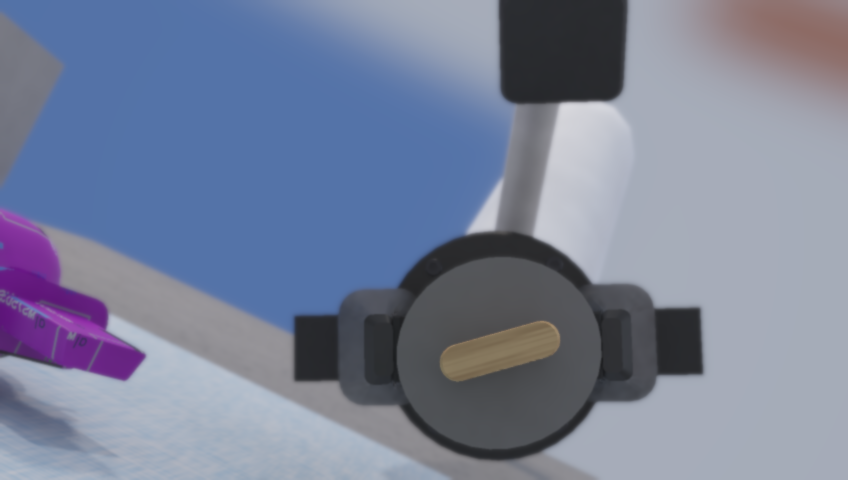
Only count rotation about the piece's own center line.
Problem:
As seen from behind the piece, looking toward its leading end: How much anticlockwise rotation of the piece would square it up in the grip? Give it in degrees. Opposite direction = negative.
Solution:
+15
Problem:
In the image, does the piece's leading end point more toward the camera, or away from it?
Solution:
toward
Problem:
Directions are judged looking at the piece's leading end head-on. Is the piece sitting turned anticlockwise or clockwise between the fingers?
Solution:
anticlockwise
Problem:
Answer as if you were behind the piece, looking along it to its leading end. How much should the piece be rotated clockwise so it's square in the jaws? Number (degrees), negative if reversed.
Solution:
-15
